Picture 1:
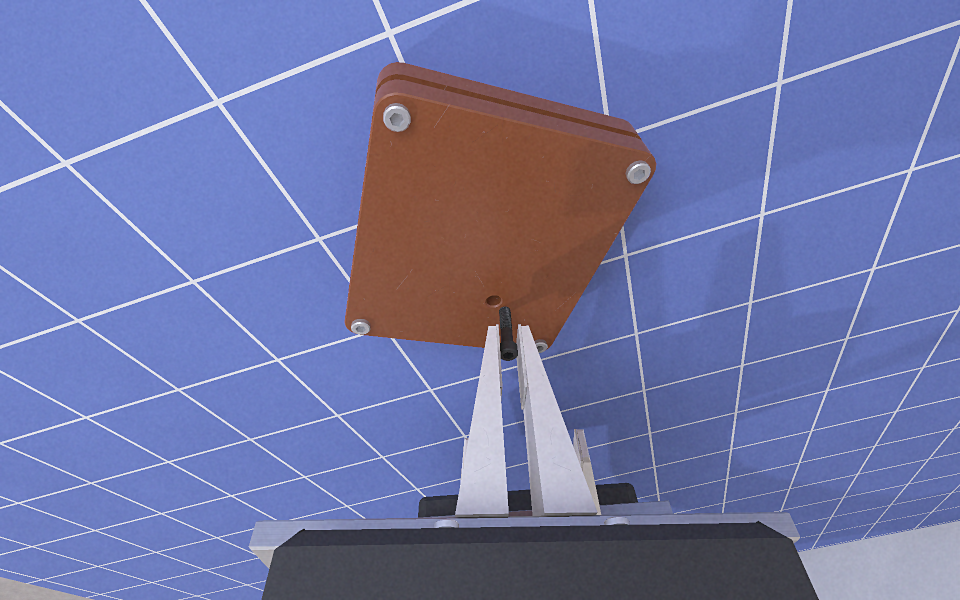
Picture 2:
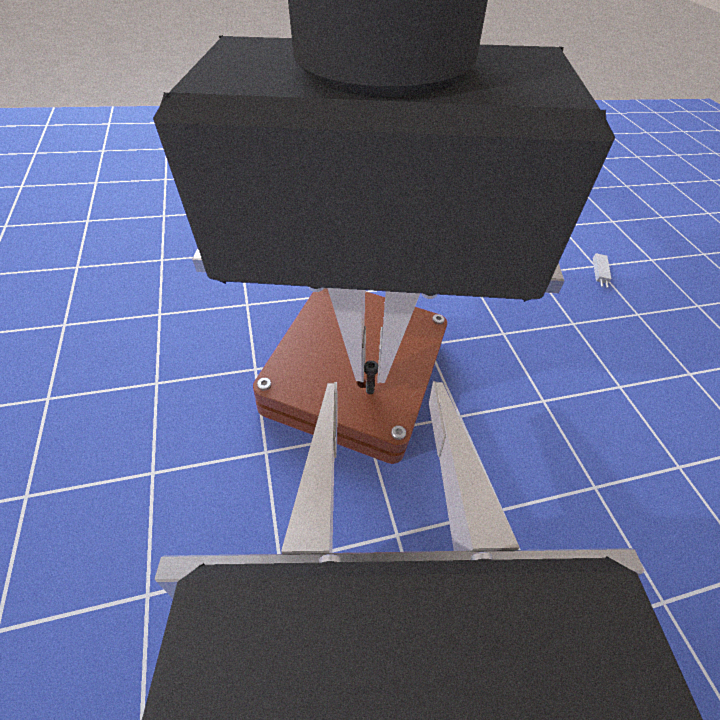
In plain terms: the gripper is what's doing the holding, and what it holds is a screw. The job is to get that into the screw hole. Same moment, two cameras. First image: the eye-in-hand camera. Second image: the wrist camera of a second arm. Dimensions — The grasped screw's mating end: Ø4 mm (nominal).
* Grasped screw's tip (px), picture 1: (504, 310)
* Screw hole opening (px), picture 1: (493, 301)
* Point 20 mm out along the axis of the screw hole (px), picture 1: (501, 348)
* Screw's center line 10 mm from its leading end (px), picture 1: (506, 332)
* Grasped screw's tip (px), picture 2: (370, 391)
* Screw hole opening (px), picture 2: (362, 383)
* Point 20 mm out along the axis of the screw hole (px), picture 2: (366, 356)
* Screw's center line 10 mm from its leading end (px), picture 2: (370, 378)
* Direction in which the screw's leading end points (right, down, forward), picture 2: [-0.01, 0.63, 0.78]
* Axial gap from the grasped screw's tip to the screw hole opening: 0.3 mm
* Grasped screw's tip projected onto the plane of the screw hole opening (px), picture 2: (370, 391)
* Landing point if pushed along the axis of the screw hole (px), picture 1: (504, 309)

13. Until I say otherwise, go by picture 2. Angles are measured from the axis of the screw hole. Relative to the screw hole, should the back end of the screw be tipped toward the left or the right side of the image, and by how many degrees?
Toward the right side, 4 degrees

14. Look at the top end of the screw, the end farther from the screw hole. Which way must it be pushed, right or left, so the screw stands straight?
Right

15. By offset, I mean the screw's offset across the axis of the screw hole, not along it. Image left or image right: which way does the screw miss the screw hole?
Image right

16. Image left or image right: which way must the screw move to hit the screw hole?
Image left

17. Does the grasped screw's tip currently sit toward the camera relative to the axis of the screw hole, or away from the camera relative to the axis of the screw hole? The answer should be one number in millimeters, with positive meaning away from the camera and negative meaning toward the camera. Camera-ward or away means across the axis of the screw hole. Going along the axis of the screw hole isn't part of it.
-4.0
